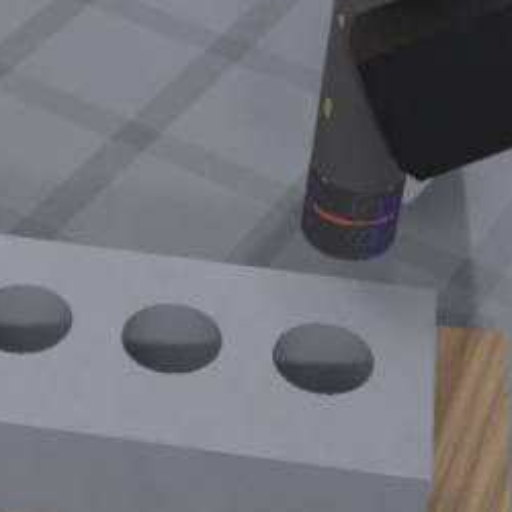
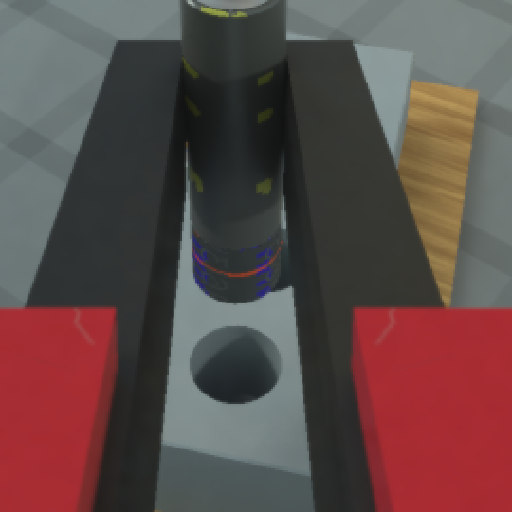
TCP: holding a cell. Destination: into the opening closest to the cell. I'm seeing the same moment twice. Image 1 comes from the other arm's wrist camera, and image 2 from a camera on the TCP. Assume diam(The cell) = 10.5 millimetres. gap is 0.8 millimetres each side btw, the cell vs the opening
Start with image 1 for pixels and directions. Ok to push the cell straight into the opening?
Yes. It's lined up and straight, so guide it straight in.
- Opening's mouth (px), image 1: [323, 358]
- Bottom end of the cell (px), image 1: [347, 231]
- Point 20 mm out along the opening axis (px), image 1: [343, 230]
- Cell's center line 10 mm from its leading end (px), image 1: [359, 161]
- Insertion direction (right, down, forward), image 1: [-0.04, 0.75, 0.66]
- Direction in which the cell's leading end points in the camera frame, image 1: [-0.04, 0.75, 0.66]
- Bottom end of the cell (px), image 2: [236, 270]
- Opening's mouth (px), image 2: [235, 363]
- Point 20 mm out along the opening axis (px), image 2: [235, 265]
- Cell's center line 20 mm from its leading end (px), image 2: [235, 153]
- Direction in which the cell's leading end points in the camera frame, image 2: [0.01, 0.75, 0.66]
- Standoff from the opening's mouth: 19.7 mm
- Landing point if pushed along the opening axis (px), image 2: [236, 367]
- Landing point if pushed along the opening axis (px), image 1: [327, 357]
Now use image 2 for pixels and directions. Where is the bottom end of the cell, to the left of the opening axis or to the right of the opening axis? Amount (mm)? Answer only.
0.1 mm right
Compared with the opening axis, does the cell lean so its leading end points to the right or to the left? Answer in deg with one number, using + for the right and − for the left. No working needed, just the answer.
0
